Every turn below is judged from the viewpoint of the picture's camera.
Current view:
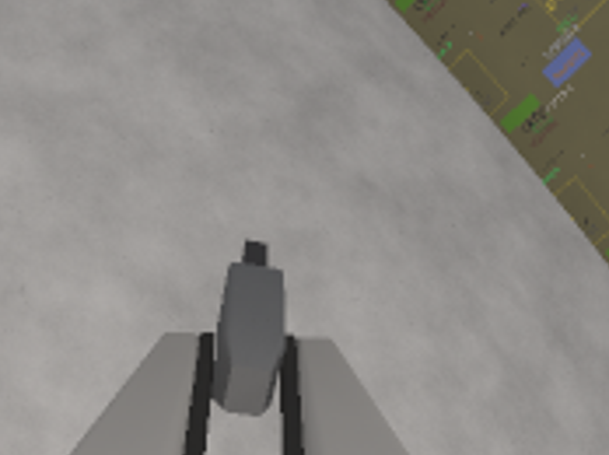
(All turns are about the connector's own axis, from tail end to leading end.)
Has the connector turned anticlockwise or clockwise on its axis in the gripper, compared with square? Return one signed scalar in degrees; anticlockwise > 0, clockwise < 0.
-8.3
